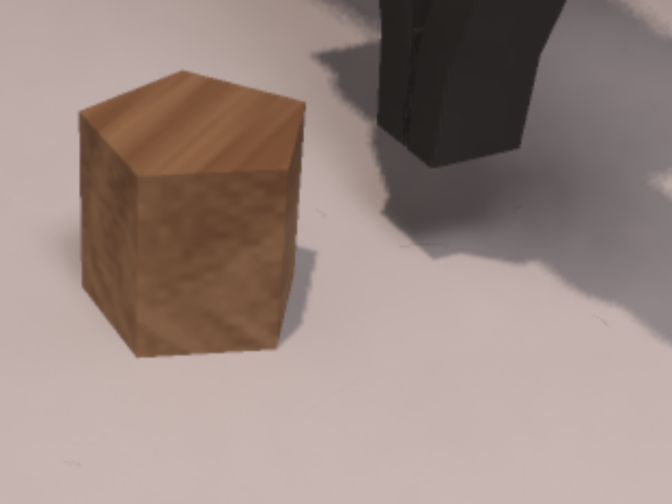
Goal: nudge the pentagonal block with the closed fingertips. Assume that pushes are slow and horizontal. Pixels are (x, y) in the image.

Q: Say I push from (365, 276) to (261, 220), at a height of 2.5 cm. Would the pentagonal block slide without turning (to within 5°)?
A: Yes.
